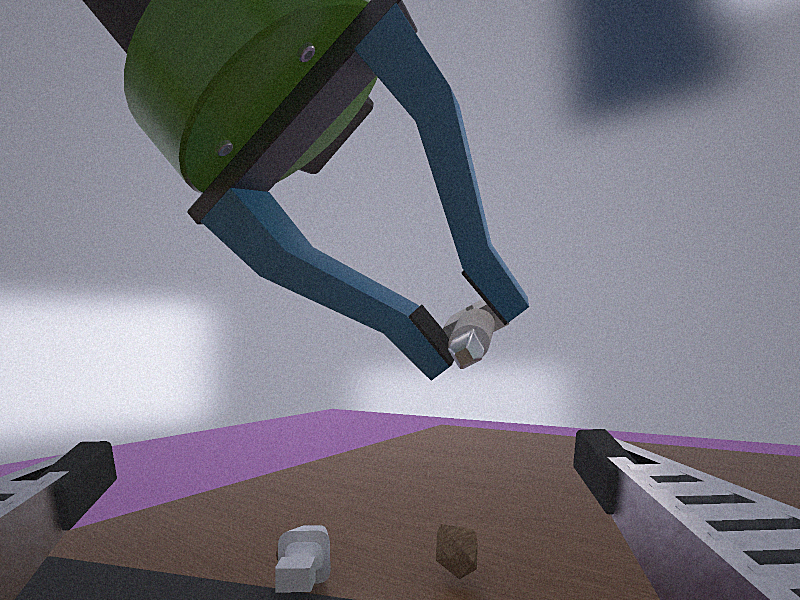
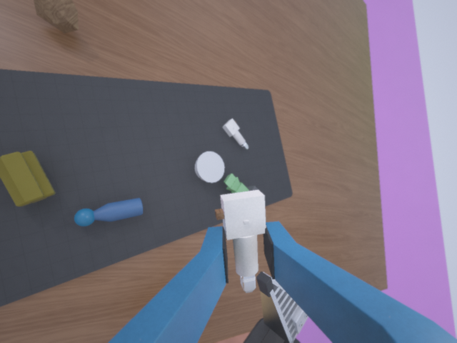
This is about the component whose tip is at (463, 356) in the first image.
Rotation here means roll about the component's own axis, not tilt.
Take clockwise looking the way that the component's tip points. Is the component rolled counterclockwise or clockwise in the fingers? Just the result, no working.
Counterclockwise

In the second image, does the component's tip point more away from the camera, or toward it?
Away

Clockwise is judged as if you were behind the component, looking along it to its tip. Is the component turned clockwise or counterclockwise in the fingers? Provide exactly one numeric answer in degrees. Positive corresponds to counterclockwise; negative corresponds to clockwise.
10
